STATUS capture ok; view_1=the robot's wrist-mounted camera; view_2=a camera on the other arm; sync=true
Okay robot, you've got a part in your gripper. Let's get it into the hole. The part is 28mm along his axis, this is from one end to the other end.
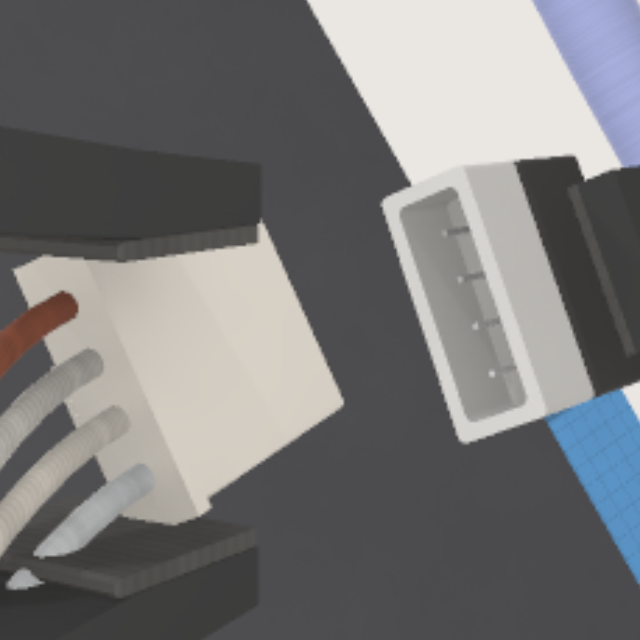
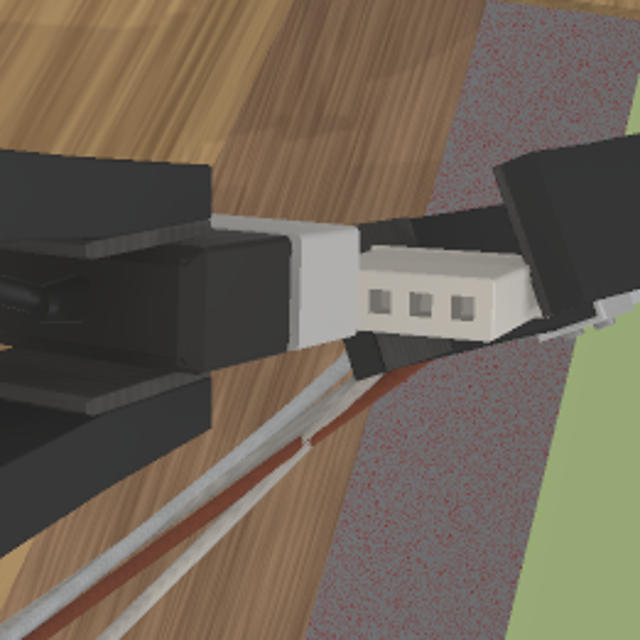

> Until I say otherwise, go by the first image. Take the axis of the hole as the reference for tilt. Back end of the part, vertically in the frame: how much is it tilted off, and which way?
10.9°, down
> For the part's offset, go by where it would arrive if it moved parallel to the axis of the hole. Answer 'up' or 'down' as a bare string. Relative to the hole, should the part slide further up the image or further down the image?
down
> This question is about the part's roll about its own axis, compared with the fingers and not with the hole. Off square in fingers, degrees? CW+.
-22.9°
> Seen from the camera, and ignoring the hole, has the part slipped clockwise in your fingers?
No
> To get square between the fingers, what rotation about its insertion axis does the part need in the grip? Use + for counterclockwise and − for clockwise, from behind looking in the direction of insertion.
-22.9°
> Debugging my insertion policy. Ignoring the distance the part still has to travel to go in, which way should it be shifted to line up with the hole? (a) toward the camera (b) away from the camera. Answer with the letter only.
a
